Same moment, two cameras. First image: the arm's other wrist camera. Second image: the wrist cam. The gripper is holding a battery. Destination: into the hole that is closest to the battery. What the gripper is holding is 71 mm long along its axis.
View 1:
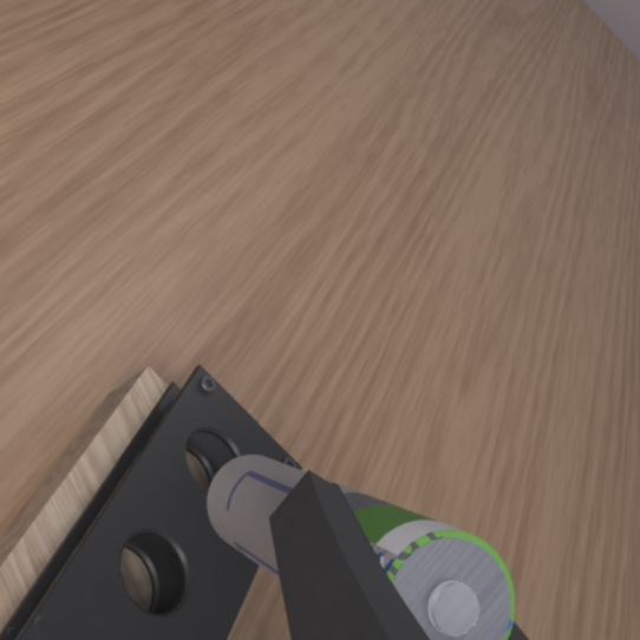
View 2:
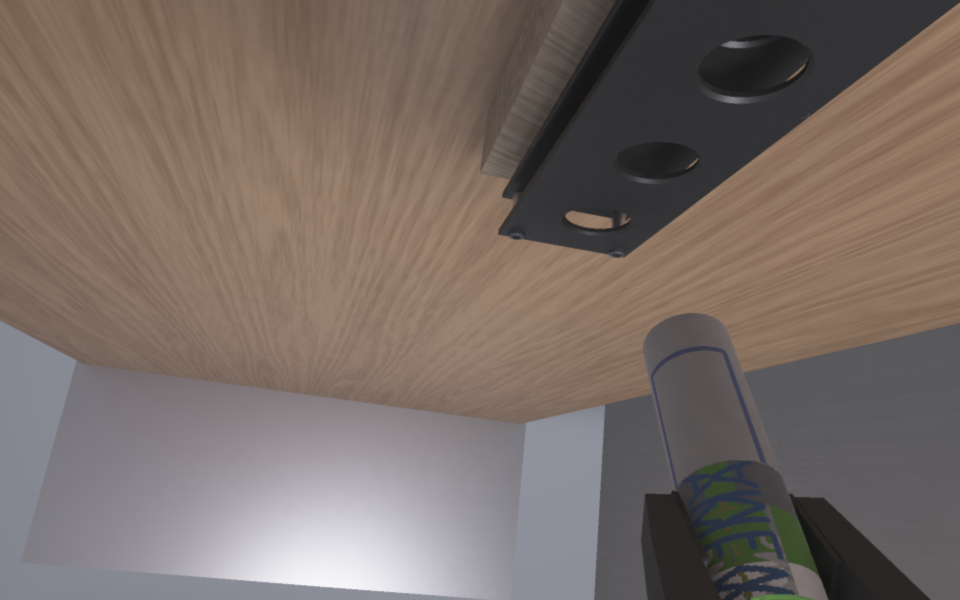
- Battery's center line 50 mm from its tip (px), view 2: [737, 522]
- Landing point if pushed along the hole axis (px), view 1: [130, 553]
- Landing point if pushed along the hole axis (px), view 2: [689, 167]
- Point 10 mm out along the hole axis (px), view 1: [177, 562]
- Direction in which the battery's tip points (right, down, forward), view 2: [0.03, -0.63, 0.77]
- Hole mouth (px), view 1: [155, 571]
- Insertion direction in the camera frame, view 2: [0.11, -0.96, 0.28]
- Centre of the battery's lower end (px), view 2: [685, 344]
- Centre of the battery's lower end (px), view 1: [250, 501]

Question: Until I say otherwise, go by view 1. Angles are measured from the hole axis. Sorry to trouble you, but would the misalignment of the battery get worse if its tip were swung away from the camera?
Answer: Yes

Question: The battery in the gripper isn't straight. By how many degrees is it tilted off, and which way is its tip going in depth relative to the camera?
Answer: 29°, tip away from the camera

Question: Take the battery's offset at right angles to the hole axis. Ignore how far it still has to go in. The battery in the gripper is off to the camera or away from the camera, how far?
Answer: To the camera, 5.7 mm.

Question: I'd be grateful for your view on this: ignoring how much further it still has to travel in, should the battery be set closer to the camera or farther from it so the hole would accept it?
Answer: farther
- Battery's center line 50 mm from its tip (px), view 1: [372, 565]
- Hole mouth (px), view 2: [657, 164]

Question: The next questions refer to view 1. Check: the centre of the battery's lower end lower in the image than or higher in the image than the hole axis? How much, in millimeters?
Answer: Higher, 6.7 mm

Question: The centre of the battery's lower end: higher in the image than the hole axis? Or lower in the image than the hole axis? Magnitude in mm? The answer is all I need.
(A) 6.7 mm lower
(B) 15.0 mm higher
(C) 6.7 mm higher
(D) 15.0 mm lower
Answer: C

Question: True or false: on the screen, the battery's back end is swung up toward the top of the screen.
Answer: False

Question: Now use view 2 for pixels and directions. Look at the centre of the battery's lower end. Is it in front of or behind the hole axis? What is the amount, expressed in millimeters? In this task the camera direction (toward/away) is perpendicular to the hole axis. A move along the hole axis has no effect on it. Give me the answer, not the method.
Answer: Behind, 2.5 mm
